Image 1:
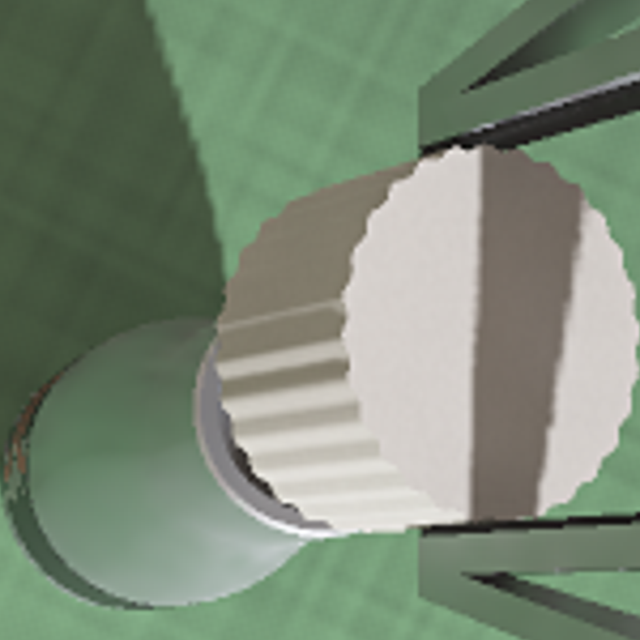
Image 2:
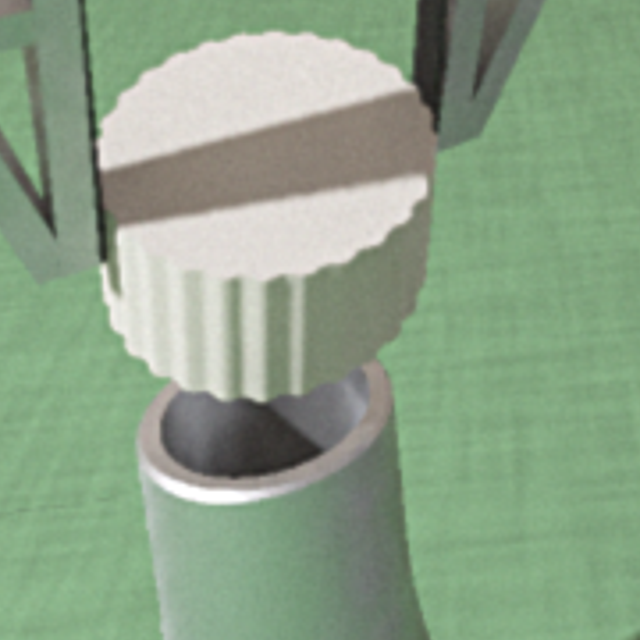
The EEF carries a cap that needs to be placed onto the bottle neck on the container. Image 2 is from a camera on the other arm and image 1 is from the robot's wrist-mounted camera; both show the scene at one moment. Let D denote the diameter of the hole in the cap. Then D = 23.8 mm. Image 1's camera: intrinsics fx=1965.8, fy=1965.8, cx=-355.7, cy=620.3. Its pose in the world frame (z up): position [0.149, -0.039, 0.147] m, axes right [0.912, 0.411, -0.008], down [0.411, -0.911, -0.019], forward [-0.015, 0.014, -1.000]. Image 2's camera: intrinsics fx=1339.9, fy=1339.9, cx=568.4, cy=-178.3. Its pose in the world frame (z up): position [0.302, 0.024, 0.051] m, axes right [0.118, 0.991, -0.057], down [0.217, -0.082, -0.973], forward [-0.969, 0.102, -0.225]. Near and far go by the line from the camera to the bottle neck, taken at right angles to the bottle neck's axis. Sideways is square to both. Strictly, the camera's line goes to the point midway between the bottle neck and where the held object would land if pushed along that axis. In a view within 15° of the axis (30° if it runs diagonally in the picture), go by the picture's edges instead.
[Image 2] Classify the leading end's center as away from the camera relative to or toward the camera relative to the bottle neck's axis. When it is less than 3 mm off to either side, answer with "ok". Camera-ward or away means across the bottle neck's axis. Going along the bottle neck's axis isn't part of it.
ok

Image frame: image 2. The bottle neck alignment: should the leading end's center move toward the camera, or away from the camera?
Toward

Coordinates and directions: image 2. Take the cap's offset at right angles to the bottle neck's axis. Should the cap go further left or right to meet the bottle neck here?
left

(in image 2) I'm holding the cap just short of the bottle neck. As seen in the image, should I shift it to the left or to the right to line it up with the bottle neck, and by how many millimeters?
To the left, 1.8 mm

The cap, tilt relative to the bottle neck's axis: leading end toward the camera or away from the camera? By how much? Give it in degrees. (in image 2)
Away, 21°

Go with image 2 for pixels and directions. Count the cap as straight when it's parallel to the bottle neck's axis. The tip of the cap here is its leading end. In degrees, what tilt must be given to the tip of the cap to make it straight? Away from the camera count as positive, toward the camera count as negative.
-21°

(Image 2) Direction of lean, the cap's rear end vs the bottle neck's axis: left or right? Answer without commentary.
Right

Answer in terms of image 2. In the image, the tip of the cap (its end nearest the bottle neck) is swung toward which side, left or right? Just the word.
left
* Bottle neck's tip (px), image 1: (324, 407)
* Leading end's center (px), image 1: (359, 359)
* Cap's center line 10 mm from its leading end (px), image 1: (450, 342)
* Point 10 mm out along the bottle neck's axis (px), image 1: (365, 392)
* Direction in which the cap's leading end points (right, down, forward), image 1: [-0.35, 0.00, 0.94]
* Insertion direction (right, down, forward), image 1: [0.01, 0.02, 1.00]
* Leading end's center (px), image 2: (269, 260)
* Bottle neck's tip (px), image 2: (266, 406)
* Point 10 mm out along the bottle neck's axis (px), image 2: (254, 307)
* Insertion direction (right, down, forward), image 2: [0.06, 0.97, 0.22]
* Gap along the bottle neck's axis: 13.1 mm
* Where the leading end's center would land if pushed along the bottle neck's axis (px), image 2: (285, 388)
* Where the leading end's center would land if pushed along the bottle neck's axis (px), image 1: (307, 381)
